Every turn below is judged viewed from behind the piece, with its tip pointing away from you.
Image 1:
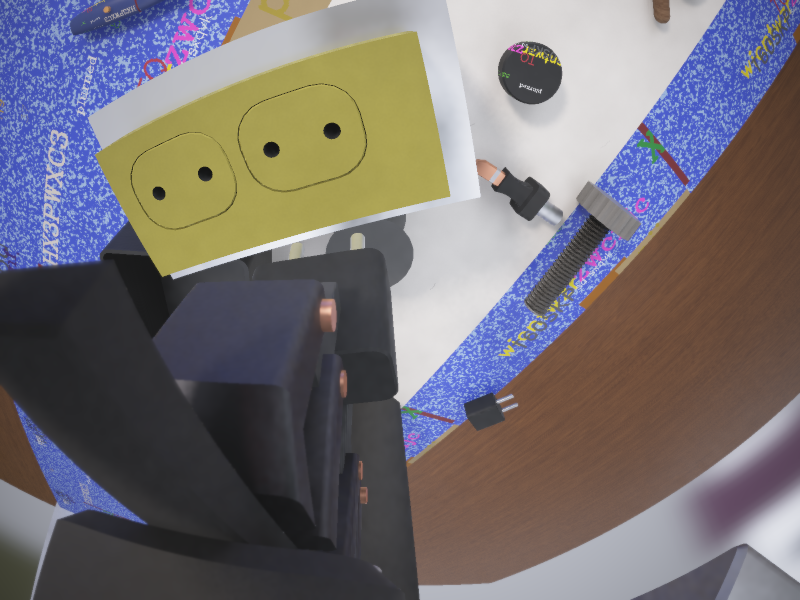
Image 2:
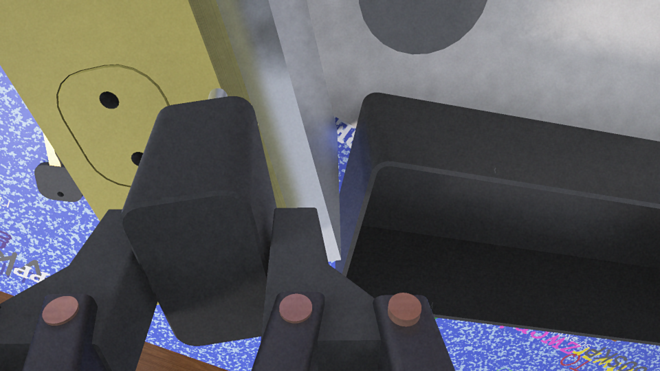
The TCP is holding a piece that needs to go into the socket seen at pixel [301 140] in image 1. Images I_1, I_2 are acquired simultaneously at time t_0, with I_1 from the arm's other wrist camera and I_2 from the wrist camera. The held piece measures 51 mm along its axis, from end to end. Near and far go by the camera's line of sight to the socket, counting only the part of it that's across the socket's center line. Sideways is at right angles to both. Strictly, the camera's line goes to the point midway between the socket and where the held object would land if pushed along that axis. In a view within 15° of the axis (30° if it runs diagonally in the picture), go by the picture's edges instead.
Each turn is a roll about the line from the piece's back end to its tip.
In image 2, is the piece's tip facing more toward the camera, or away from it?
Away
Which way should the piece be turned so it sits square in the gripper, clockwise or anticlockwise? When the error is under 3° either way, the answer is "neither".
Clockwise
